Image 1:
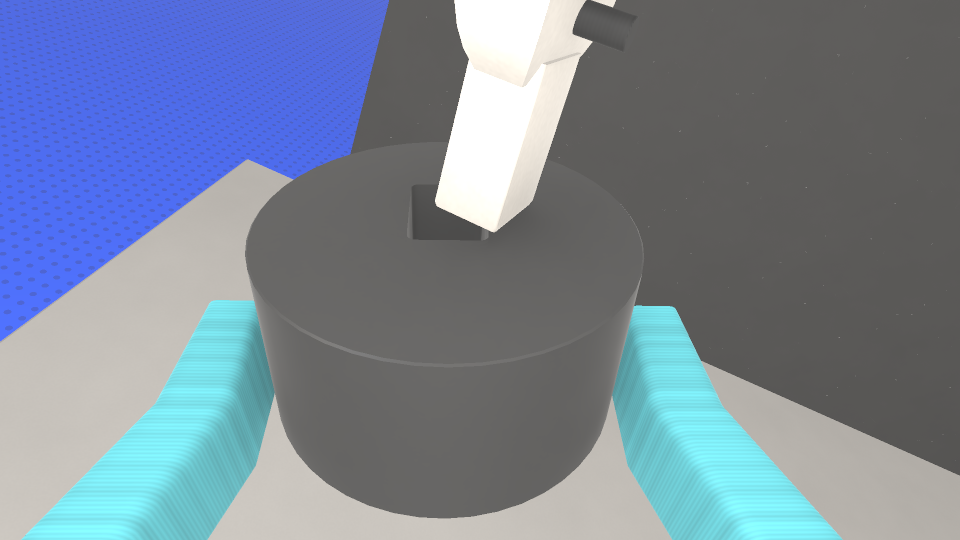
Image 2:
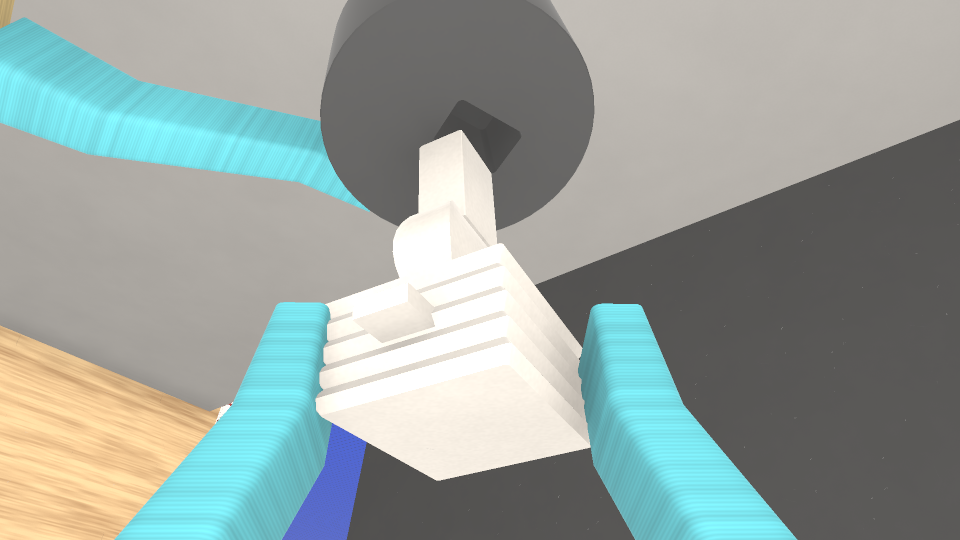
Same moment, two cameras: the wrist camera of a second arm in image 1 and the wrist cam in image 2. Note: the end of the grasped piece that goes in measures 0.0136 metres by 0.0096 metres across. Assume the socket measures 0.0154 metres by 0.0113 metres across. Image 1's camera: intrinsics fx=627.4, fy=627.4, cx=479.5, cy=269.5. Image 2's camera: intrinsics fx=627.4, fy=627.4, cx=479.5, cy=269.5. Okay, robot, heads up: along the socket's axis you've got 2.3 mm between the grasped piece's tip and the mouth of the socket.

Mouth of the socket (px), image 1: x=447, y=210
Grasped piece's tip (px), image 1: x=484, y=204
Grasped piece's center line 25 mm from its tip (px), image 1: x=536, y=24
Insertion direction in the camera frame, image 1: [-0.04, 0.80, 0.60]
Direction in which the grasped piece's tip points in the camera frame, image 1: [-0.25, 0.82, 0.51]
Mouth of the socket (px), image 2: x=477, y=138
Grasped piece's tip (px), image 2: x=456, y=159
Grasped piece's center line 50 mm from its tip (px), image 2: x=464, y=382
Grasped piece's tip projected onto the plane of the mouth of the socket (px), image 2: x=455, y=153
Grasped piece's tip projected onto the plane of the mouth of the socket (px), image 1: x=484, y=218
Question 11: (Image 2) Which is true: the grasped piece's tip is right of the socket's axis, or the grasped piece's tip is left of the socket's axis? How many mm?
Left, 4.9 mm
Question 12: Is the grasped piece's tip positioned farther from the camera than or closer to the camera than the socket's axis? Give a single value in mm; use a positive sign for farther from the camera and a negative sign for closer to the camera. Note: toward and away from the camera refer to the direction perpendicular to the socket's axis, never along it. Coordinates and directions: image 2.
+2.6
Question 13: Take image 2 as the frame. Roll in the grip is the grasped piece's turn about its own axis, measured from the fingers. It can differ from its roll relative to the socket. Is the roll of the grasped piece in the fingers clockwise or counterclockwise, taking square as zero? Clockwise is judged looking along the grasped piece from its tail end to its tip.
Counterclockwise
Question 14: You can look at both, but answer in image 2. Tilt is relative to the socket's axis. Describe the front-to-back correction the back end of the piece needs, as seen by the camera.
Leaning toward the camera
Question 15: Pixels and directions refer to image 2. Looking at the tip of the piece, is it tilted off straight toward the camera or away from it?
Toward
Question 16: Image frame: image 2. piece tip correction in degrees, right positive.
-5
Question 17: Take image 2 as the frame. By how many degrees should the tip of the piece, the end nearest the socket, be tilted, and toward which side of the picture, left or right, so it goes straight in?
5° to the left
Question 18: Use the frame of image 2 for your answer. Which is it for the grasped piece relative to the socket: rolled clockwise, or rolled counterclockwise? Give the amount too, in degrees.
Clockwise, 29°
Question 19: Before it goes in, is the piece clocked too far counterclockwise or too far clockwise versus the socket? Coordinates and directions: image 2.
clockwise
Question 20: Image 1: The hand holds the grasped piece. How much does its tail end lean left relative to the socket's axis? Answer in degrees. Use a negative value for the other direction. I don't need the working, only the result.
-12
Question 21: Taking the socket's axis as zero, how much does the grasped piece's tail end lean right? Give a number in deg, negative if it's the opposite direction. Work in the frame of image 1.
+12
